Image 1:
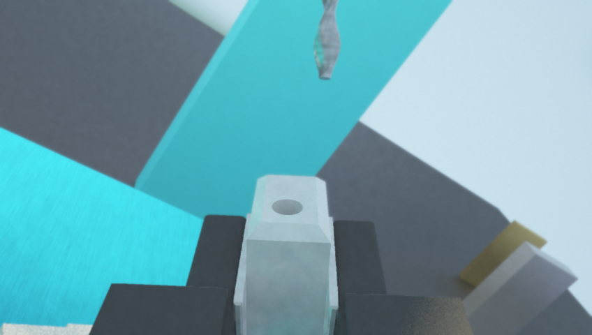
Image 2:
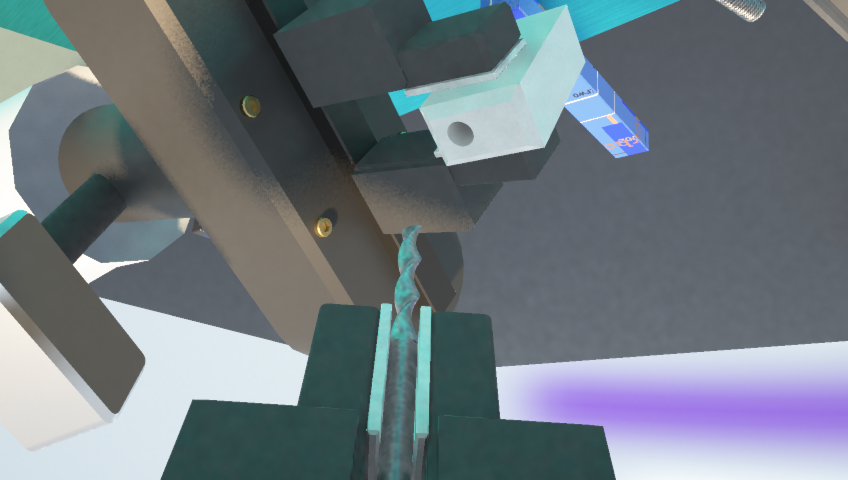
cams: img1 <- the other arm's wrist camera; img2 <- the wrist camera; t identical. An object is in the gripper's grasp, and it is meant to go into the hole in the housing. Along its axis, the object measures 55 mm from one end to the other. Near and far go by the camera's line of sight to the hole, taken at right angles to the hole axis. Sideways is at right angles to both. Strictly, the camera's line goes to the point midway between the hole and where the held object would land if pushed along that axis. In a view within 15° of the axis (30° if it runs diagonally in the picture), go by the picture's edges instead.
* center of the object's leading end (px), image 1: [324, 78]
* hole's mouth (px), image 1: [287, 206]
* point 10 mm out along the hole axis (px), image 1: [289, 155]
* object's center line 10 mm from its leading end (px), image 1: [329, 10]
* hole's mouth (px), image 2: [460, 134]
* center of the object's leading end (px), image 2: [411, 230]
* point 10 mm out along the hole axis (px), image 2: [442, 161]
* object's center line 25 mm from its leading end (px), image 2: [405, 322]
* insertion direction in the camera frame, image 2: [0.37, -0.62, 0.69]
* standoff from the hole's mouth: 2.4 cm
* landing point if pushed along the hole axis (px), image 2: [457, 157]
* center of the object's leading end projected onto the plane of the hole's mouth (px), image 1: [314, 216]
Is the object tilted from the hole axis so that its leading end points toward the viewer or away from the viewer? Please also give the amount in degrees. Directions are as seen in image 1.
toward, 22 degrees
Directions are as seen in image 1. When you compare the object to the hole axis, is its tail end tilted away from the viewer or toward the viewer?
away
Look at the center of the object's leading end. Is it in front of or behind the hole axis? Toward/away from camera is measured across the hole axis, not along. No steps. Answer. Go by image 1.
in front
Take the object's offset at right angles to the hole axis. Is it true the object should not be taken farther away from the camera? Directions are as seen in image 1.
No
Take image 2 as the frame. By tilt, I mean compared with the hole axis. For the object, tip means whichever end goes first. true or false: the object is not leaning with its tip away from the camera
false
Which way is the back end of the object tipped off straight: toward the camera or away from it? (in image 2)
The back end is tipped toward the camera.
